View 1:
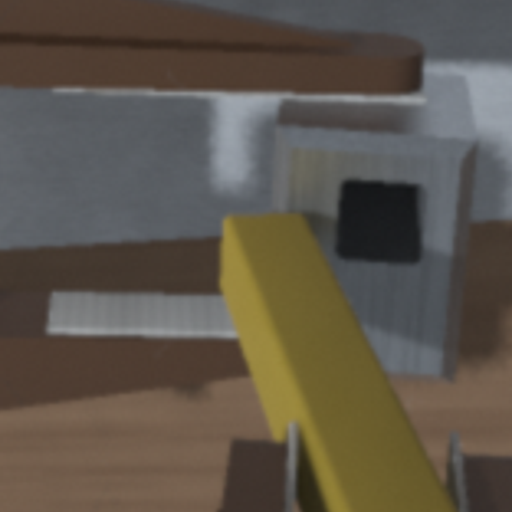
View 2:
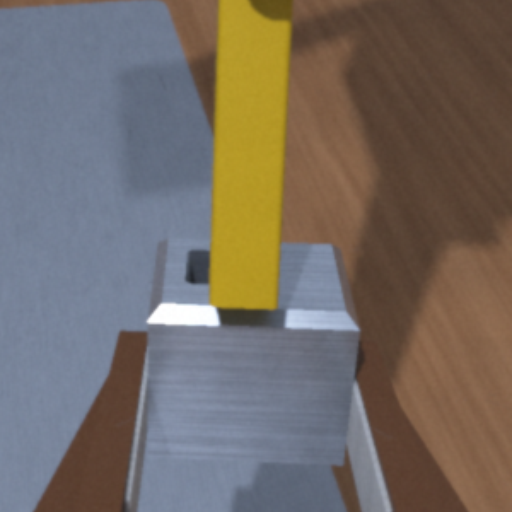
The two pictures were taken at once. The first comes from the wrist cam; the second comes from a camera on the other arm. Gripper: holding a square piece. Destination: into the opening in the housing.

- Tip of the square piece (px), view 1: (263, 253)
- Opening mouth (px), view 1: (381, 222)
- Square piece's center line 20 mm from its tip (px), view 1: (300, 339)
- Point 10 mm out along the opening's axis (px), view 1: (381, 260)
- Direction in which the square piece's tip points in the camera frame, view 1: [-0.17, -0.29, 0.94]
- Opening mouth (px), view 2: (218, 267)
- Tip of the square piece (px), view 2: (242, 296)
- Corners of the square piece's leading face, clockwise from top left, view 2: (208, 283), (273, 285), (278, 309), (208, 307)
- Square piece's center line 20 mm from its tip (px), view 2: (248, 141)
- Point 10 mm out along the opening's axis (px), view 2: (220, 204)
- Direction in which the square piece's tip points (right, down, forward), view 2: [-0.02, 0.98, 0.20]
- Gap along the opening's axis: 3.2 mm
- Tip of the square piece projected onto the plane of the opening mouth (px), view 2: (241, 316)
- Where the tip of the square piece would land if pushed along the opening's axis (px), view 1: (265, 241)

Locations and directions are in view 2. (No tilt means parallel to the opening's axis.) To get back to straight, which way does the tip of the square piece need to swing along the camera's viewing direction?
Away from the camera

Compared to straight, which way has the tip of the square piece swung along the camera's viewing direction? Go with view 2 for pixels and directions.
Toward the camera

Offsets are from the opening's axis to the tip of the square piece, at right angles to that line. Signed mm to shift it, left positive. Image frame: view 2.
3.4 mm

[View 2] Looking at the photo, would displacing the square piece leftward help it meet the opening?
Yes

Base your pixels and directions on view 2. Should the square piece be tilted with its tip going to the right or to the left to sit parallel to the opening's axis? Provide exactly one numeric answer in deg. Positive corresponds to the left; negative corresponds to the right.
1

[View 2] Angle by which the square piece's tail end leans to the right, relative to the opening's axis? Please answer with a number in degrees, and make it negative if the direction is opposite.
-1

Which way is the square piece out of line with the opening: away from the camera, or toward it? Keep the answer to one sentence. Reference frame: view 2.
It is out of line toward the camera.

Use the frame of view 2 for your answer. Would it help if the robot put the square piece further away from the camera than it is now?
Yes

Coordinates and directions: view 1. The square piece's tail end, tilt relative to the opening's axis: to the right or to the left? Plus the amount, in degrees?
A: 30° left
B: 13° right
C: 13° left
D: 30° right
B

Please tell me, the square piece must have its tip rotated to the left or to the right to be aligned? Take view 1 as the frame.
To the right.
